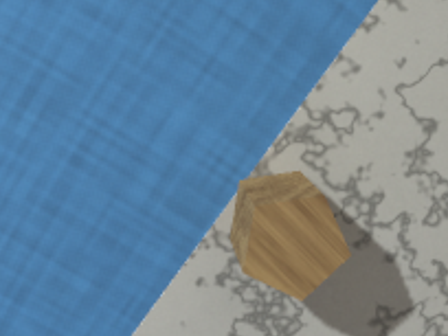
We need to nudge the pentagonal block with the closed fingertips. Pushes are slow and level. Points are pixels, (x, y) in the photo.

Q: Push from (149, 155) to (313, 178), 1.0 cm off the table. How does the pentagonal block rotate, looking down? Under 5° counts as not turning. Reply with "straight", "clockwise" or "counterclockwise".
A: clockwise

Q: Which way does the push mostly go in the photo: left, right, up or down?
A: right
